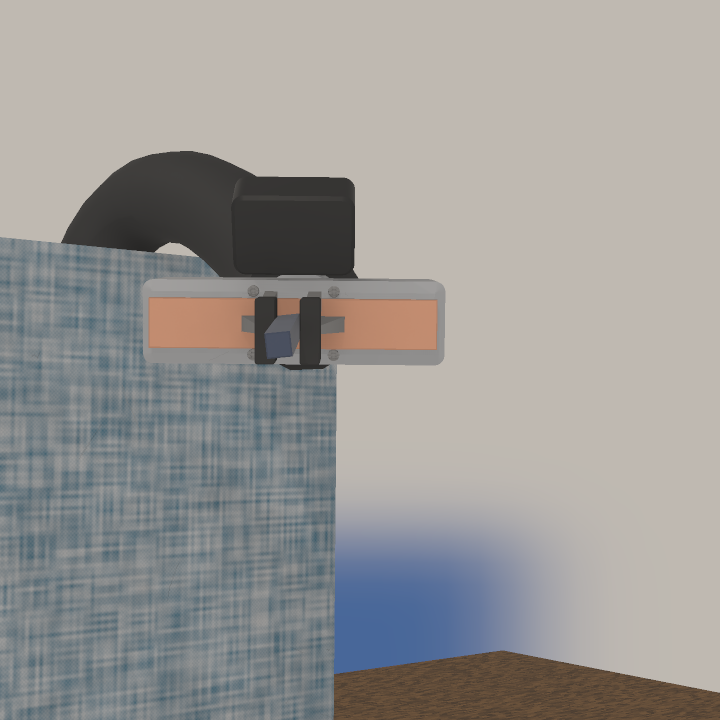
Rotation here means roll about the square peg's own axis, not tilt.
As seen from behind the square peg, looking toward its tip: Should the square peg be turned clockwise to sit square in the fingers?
No
